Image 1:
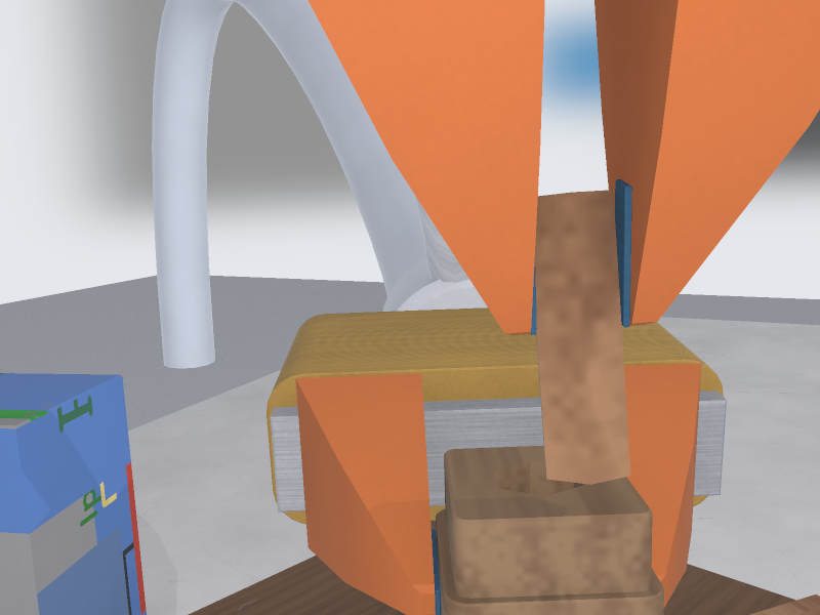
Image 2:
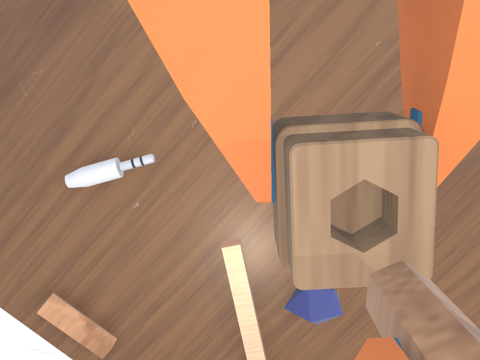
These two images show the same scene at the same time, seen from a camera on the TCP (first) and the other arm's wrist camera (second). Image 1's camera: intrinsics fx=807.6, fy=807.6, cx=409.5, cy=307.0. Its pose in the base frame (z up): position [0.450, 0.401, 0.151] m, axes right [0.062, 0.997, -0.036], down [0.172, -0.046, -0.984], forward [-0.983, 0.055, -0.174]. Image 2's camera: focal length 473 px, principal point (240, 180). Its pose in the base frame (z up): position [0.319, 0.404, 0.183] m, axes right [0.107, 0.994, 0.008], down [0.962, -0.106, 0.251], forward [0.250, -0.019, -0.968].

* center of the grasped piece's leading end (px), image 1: (586, 470)
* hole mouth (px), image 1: (537, 477)
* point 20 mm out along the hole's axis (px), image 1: (535, 332)
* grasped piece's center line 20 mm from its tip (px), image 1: (575, 305)
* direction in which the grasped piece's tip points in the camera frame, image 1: [0.08, 0.99, 0.07]
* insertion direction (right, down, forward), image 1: [0.04, 0.99, 0.17]
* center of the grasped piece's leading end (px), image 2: (397, 292)
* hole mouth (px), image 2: (364, 216)
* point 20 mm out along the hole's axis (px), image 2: (406, 267)
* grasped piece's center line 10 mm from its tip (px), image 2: (417, 320)
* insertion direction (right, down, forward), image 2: [-0.01, -0.24, 0.97]
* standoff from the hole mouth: 5.2 mm
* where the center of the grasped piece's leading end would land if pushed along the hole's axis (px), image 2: (387, 278)
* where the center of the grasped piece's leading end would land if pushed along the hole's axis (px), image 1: (586, 511)
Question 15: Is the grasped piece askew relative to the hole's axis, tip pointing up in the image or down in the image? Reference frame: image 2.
down
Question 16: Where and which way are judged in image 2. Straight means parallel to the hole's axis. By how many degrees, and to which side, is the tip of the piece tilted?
3° to the right
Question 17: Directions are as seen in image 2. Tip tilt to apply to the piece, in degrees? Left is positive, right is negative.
+3°
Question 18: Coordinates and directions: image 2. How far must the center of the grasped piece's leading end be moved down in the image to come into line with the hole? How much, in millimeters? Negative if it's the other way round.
-11.2
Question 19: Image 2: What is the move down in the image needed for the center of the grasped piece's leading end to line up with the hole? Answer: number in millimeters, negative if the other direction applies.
-11.2
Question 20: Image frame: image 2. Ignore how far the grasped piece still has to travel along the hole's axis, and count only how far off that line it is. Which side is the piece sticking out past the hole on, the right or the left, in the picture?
right
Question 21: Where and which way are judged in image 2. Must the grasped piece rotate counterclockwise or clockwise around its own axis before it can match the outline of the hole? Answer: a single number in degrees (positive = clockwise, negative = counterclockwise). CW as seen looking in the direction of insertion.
-8
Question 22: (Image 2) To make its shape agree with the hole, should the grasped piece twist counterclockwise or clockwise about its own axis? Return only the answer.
counterclockwise
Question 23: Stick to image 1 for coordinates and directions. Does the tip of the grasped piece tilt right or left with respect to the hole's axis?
right
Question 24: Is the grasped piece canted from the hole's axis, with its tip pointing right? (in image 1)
yes
